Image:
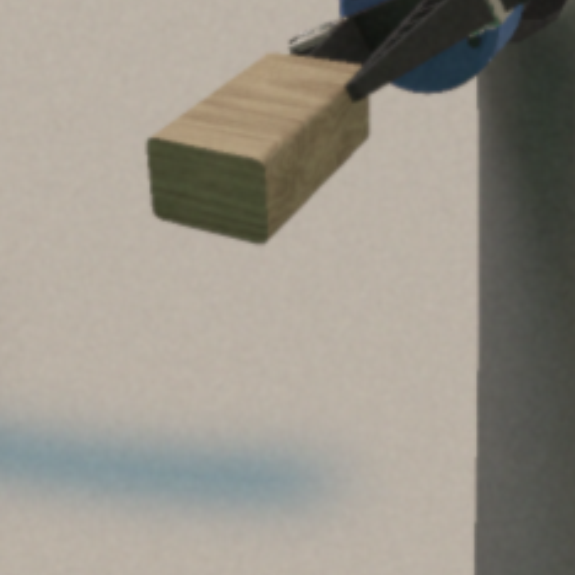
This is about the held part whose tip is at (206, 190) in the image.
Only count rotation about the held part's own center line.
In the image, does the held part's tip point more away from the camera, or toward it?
toward
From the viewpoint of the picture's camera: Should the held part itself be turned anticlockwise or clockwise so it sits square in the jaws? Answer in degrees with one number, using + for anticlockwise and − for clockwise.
+27
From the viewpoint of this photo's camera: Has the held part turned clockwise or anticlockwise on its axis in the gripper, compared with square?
clockwise
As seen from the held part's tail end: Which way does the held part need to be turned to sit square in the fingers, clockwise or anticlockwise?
clockwise
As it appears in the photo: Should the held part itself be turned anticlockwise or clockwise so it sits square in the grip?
anticlockwise
